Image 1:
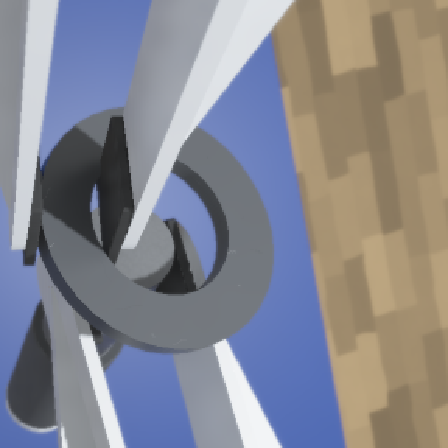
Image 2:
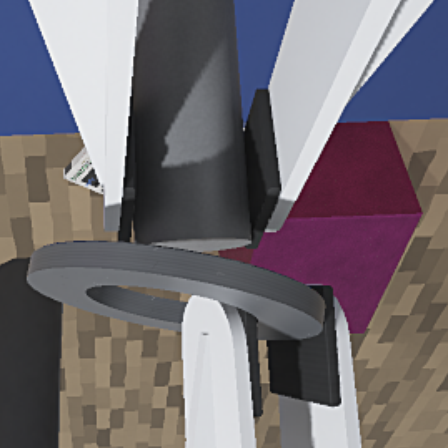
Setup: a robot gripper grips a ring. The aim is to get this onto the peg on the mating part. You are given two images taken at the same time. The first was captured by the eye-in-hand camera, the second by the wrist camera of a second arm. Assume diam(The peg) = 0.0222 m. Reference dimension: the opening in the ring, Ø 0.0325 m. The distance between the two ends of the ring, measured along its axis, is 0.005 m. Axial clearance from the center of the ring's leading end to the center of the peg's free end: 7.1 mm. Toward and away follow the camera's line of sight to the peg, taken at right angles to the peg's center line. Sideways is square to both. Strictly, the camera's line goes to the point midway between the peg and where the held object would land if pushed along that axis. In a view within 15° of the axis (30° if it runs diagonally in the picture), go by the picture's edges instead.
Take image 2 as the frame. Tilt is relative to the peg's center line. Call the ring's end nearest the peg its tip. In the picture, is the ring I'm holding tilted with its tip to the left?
No

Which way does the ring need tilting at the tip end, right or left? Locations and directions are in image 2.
Left

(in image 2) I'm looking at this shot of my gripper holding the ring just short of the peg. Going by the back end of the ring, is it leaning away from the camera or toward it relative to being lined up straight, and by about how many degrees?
Toward the camera, 8°
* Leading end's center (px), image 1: (150, 229)
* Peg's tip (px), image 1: (125, 245)
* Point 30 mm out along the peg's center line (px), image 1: (161, 181)
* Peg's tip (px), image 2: (192, 246)
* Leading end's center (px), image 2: (174, 283)
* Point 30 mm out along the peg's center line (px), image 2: (202, 405)
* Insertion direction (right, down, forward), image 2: [-0.04, -0.99, 0.12]
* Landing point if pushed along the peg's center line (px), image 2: (172, 246)
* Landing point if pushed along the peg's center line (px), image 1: (142, 242)
